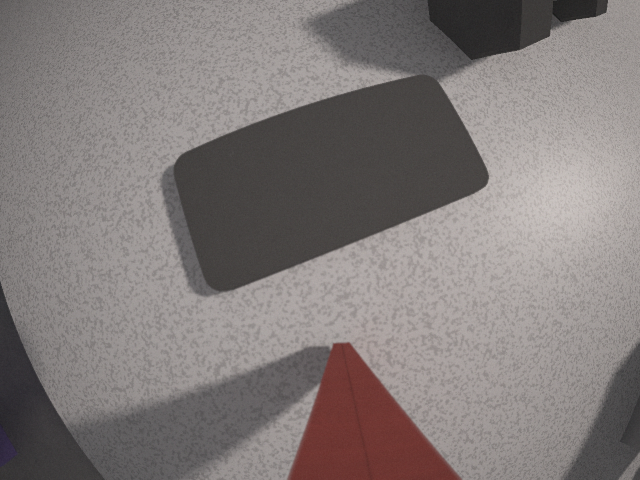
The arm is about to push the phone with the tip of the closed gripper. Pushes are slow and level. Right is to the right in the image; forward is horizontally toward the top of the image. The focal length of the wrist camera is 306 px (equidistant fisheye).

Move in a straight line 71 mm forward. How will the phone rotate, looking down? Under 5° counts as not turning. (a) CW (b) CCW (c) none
c

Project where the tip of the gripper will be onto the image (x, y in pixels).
(340, 184)
